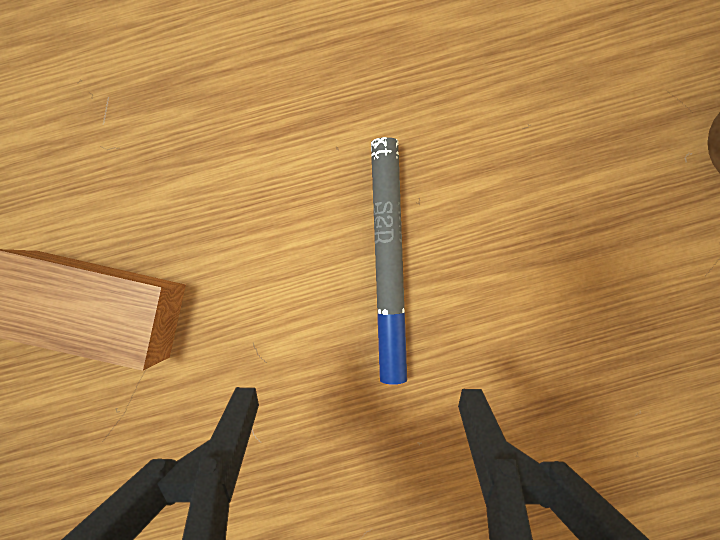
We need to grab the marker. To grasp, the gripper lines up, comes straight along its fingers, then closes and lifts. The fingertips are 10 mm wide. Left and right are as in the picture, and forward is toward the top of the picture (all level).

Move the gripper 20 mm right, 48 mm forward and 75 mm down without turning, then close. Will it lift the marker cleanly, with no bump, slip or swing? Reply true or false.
true

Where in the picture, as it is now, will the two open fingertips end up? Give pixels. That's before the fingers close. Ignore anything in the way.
(328, 267) and (459, 268)

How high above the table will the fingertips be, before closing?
11 mm
